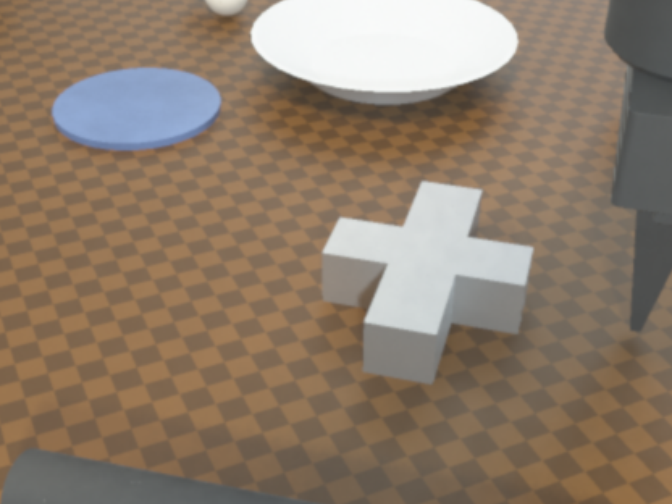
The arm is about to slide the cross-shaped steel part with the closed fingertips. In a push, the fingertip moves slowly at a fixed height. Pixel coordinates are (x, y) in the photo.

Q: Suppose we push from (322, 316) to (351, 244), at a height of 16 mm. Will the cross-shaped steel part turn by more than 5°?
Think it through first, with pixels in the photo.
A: In the photo, it goes mostly up.
The center of mass is at (426, 274). Projected to the push's height, it's at (427, 267).
The push's line passes left of the center of mass.
Pushing up, left of the center of mass, turns it clockwise.
Answer: Yes.
